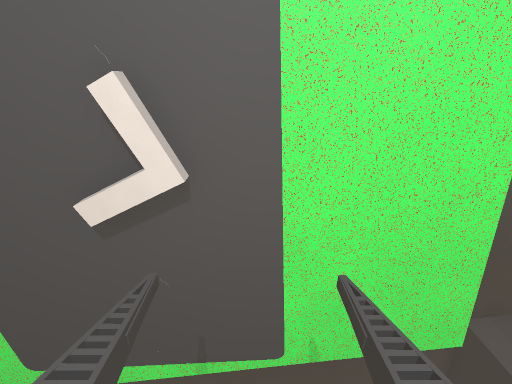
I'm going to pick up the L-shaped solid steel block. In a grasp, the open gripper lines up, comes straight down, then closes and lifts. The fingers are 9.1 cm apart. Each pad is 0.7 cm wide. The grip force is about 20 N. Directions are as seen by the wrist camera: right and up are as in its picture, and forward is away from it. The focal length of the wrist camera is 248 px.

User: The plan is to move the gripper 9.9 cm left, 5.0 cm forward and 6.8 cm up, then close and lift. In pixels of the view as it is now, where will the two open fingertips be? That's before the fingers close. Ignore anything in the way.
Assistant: (46, 158) and (176, 161)

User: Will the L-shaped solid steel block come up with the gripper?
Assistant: No.

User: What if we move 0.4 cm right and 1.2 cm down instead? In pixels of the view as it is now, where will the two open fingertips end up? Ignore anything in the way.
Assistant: (165, 301) and (344, 303)

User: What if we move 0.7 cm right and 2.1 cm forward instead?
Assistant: (184, 266) and (337, 267)

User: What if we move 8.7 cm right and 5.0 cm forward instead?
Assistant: (309, 253) and (436, 255)
